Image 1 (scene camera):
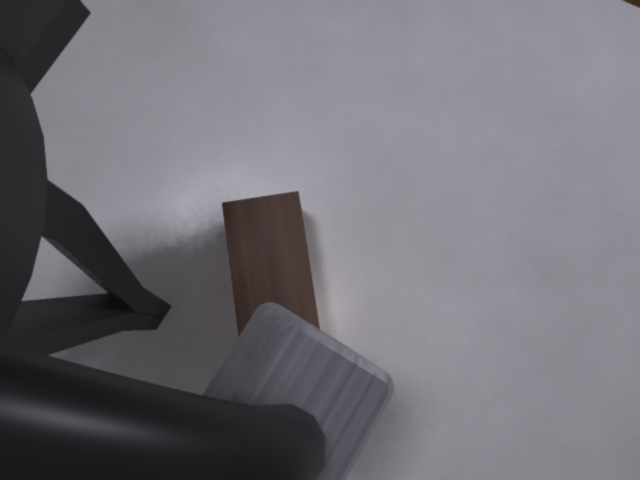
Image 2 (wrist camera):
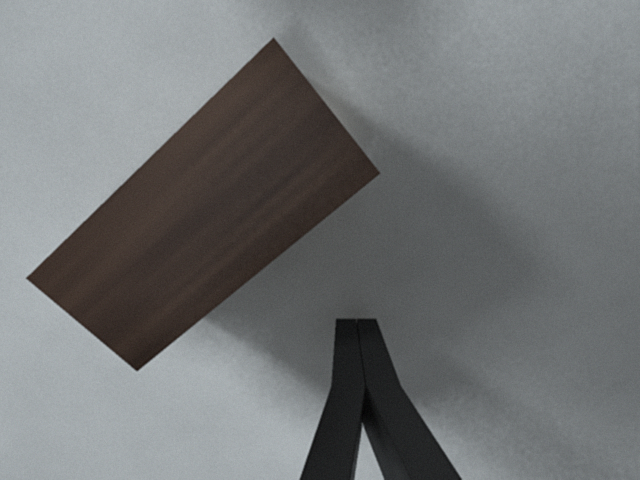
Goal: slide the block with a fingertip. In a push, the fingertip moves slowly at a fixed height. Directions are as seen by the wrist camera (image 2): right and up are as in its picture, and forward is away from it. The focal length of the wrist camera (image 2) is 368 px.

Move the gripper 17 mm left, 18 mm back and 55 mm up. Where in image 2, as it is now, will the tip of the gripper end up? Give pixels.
(284, 109)

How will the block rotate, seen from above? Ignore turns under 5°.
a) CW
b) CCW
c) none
b

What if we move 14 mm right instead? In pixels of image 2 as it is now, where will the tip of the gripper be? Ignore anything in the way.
(407, 338)

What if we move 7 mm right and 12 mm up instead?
(382, 291)
